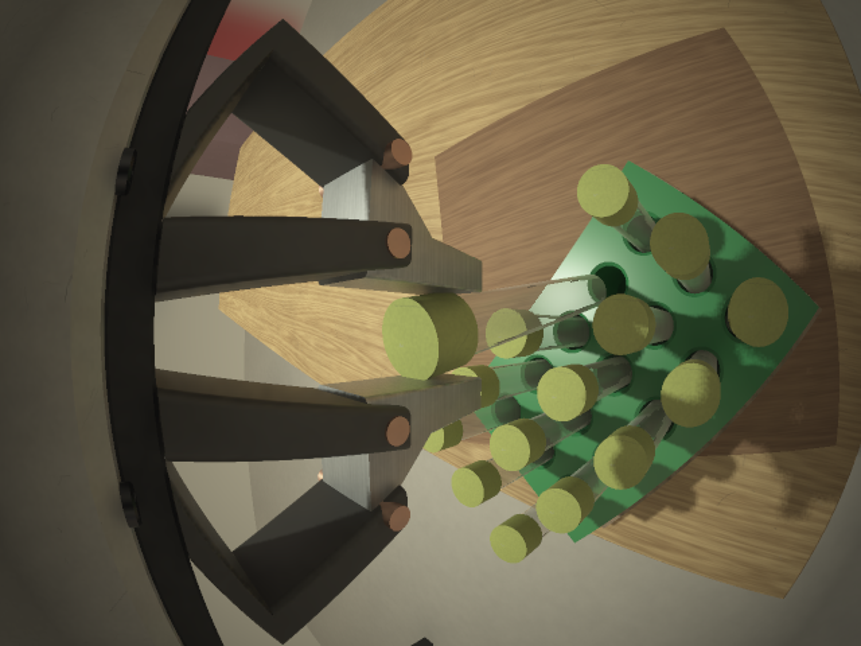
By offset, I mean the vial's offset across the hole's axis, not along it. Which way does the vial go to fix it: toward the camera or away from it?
Toward the camera, 2 mm.
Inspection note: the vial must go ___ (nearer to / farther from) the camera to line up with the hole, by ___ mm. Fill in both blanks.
Nearer to, 2 mm
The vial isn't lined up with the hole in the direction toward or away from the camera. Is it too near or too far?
Too far
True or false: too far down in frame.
True
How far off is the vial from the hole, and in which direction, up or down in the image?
5 mm down
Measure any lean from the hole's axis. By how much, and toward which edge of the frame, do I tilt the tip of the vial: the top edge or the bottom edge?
10° toward the bottom edge
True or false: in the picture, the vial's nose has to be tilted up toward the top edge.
False
